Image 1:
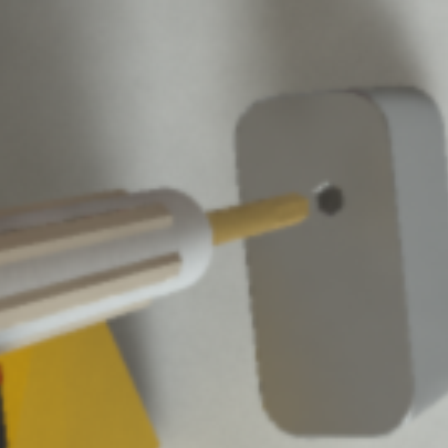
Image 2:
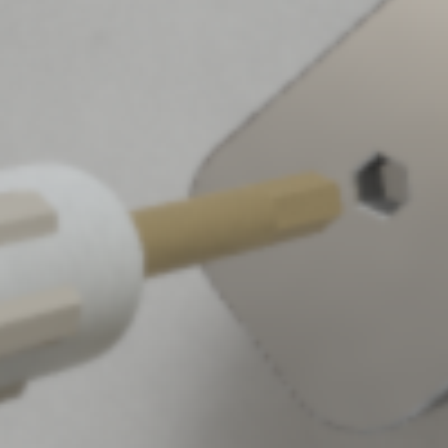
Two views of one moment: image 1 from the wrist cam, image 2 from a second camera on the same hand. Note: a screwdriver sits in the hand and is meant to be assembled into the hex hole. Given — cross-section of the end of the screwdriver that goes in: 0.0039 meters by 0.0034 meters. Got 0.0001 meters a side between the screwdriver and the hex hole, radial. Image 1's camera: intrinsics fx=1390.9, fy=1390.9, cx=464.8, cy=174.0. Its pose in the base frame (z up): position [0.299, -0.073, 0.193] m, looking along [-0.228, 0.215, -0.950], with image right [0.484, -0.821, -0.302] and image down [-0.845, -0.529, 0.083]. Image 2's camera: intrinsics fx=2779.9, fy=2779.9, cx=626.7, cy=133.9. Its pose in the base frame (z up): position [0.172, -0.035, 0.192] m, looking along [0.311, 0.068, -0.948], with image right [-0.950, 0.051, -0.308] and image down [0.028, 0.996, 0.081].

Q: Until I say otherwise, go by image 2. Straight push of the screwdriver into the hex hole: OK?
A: Yes. It's lined up and straight, so slide it straight in.
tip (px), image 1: (297, 207)
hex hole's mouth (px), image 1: (328, 199)
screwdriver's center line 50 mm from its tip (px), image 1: (73, 262)
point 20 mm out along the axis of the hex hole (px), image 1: (262, 216)
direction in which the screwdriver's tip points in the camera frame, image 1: [0.30, -0.08, 0.95]
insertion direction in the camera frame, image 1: [0.30, -0.08, 0.95]
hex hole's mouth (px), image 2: (380, 185)
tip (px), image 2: (318, 201)
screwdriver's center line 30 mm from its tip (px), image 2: (79, 259)
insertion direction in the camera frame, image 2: [0.31, -0.08, 0.95]
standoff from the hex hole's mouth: 10.0 mm
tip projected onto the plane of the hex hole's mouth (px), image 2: (380, 185)
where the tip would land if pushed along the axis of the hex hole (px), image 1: (328, 199)
